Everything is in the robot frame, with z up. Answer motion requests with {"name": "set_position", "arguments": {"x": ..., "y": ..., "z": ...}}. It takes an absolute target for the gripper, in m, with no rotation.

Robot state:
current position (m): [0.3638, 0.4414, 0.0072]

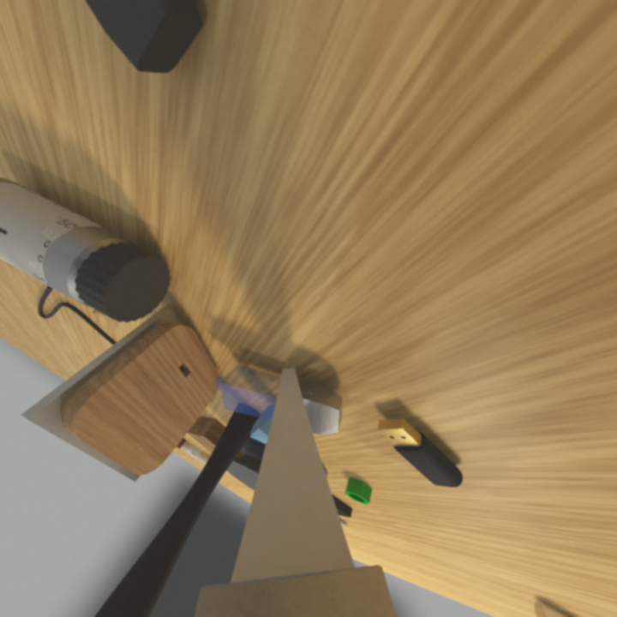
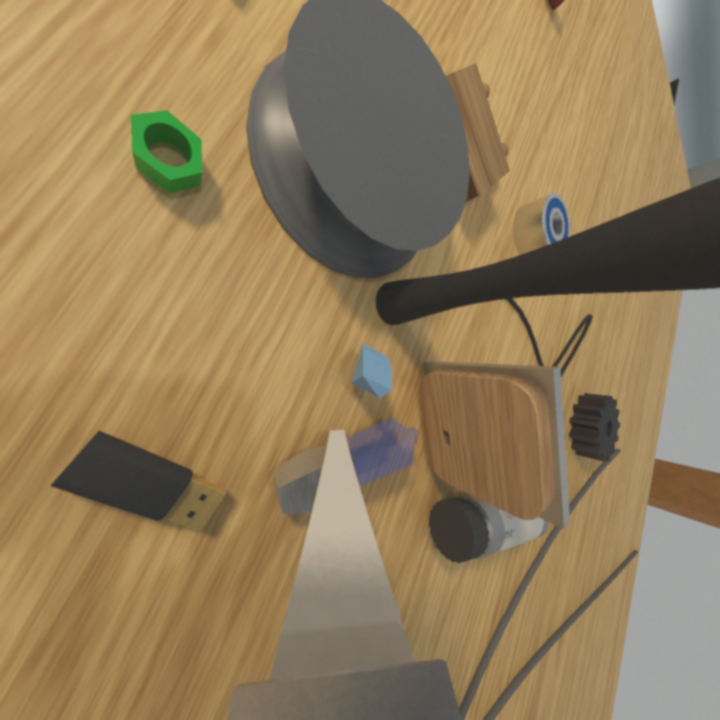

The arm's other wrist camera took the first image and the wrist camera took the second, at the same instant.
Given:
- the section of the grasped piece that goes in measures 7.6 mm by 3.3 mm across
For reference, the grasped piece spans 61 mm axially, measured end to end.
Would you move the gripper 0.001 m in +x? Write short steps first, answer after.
Now at [0.3638, 0.4414, 0.0072]
Move by [0.0010, 0.0000, 0.0000]
x: 0.3638 + 0.0010 = 0.3648
y: 0.4414 + 0.0000 = 0.4414
z: 0.0072 + 0.0000 = 0.0072
Final answer: {"name": "set_position", "arguments": {"x": 0.3648, "y": 0.4414, "z": 0.0072}}
